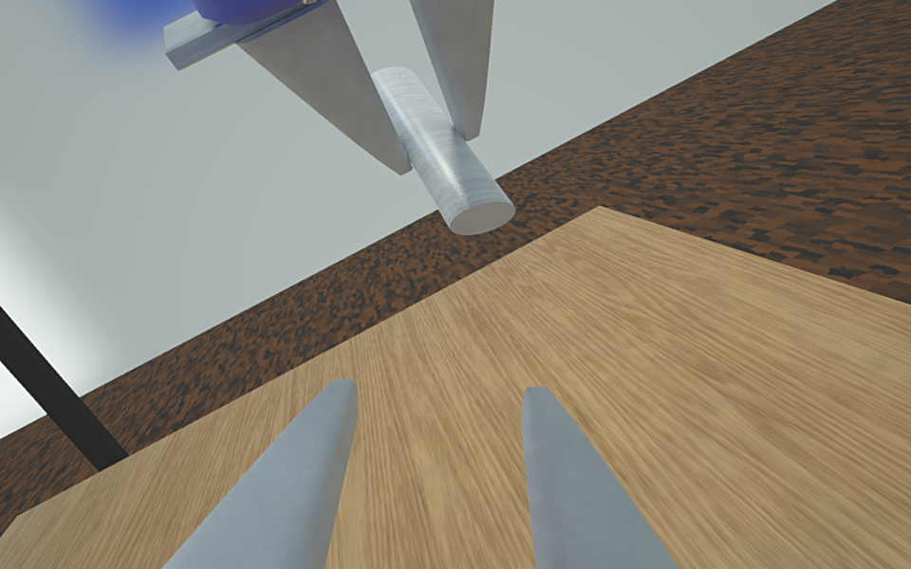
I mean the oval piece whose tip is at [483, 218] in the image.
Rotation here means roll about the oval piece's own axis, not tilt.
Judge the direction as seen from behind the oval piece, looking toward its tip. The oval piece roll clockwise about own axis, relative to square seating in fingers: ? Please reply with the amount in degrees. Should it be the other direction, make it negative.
-18
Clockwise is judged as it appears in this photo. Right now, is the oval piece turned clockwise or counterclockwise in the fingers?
Clockwise
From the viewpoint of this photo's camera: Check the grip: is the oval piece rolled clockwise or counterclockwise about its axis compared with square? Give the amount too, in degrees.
18° clockwise
